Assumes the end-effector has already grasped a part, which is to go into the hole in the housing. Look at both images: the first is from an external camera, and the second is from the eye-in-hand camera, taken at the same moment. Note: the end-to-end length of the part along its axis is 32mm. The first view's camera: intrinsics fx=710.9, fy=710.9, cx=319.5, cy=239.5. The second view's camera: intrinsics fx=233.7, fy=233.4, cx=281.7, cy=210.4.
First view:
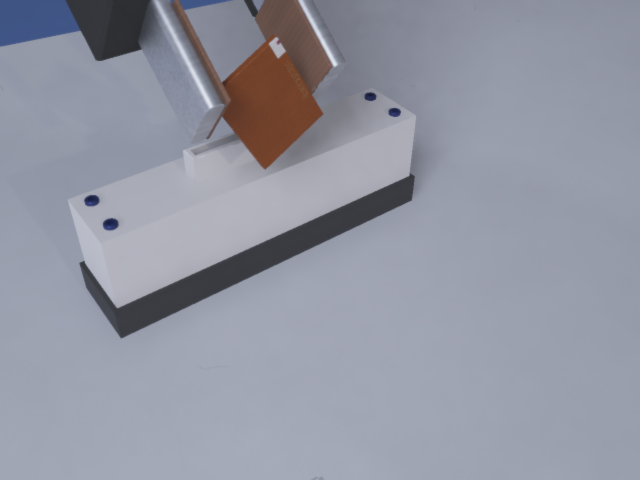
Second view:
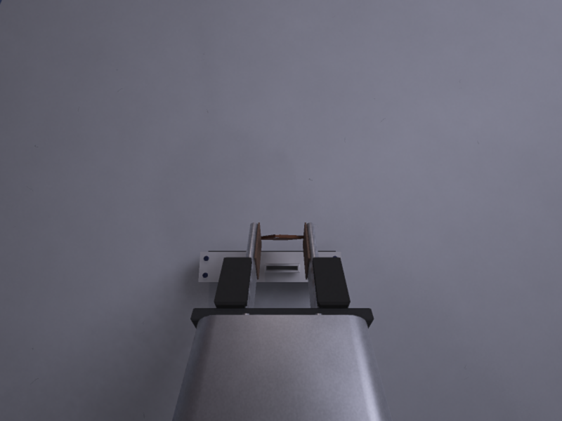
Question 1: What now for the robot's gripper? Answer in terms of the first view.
Swing the part's back end 25° to the right and 15° further from the camera, pivoting on its leading end. Shift the part 19.7 mm to the left and 14.9 mm further from the camera. Then guide it straight in.
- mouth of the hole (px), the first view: (228, 139)
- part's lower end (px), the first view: (292, 140)
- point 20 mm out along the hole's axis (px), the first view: (223, 82)
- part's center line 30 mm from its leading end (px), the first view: (245, 71)
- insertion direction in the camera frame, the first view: [-0.01, 0.75, 0.66]
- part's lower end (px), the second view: (270, 238)
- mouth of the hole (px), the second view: (282, 268)
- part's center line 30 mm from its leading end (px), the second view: (289, 236)
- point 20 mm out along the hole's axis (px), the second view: (282, 269)
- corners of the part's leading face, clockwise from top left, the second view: (256, 236), (283, 237), (283, 240), (256, 239)
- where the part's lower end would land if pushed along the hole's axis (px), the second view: (270, 239)
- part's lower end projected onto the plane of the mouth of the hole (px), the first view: (293, 164)
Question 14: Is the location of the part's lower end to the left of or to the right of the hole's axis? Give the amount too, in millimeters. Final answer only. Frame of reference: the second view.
left, 9.2 mm
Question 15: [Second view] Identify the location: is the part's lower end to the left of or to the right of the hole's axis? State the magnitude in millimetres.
left, 9.2 mm
